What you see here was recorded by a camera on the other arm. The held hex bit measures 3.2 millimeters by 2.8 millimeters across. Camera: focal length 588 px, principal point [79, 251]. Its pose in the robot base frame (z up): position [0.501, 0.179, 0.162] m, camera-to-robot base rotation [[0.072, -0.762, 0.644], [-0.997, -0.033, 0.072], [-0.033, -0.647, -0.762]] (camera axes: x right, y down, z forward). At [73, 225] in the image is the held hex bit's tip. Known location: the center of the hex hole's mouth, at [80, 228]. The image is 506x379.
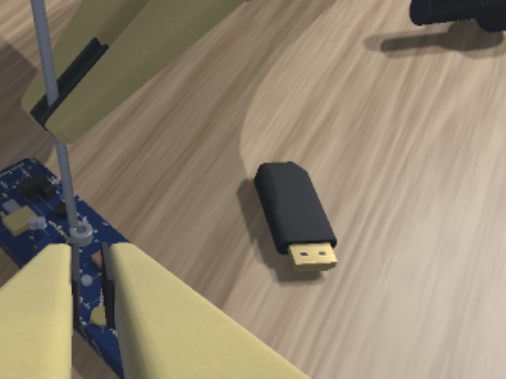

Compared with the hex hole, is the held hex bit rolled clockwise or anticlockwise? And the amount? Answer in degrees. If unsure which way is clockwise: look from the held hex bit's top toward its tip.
Unclear from this view: probably between 25° clockwise and 28° anticlockwise. A closer look or another angle would help.

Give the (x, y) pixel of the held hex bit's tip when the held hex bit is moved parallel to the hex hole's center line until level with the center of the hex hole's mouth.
[74, 231]

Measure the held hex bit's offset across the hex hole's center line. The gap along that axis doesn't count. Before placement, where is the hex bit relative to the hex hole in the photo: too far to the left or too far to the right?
It's too far to the left.

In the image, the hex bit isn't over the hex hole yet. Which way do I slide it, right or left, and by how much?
Right, 2 mm

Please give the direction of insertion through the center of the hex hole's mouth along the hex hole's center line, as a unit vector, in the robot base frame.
[0.00, 0.00, -1.00]

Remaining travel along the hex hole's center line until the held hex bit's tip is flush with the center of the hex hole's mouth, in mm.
3 mm

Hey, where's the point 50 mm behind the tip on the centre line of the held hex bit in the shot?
[54, 108]

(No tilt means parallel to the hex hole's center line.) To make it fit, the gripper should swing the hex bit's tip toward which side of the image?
Left

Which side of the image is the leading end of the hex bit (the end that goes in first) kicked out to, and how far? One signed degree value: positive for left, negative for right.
-4°

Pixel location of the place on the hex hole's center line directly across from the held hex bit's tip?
[80, 222]

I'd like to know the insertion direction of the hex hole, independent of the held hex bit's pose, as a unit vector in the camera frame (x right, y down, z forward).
[0.03, 0.65, 0.76]

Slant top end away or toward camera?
away

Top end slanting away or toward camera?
toward

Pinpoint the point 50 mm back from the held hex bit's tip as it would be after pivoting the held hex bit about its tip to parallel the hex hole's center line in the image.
[66, 102]

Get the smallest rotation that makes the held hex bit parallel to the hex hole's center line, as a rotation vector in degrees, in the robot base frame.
[3, 3, 0]

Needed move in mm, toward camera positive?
-1 mm

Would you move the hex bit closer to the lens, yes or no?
No

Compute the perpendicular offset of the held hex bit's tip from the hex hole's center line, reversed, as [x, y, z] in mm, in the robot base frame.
[1.5, -2.2, 0.0]
